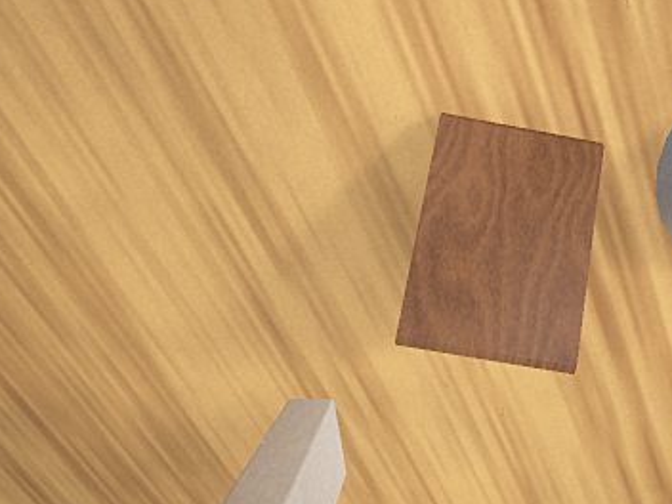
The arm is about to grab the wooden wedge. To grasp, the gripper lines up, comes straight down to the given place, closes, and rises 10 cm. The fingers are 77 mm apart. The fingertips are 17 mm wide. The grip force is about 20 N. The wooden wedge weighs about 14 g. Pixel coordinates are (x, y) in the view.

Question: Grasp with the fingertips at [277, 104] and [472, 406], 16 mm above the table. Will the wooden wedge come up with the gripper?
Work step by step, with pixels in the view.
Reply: Way in: clear.
The fingers overlap it by 11 mm from their tips.
They meet a corner or a slope.
That's too steep for friction to hold.
Answer: No.
